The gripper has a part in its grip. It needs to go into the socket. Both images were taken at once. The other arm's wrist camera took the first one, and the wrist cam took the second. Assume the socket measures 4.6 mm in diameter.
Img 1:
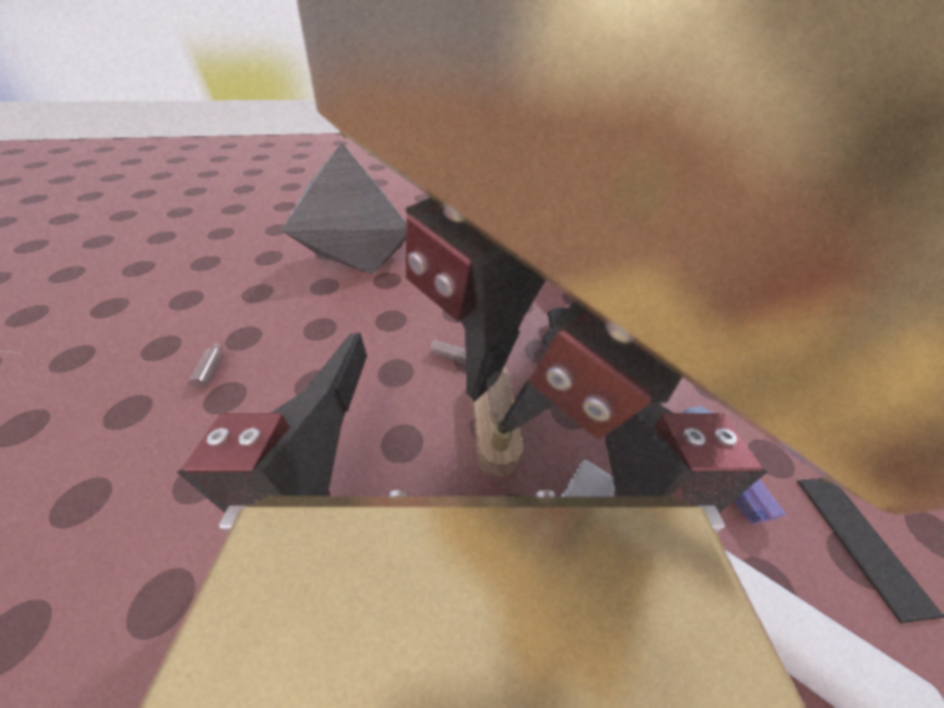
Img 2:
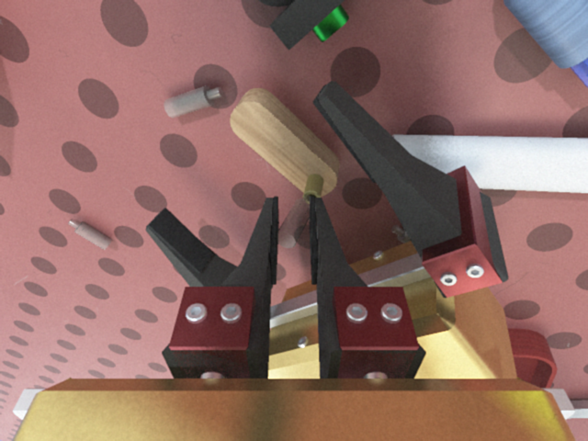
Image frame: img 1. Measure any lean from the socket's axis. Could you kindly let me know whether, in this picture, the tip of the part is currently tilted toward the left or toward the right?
The tip is tilted toward the right.
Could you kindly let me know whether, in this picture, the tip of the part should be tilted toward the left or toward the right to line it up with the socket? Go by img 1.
The tip should be tilted toward the left.
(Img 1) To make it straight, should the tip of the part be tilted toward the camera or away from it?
The tip should be tilted 5° away from the camera.
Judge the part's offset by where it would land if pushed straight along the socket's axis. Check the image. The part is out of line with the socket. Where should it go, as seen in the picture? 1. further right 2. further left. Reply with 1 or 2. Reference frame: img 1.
1
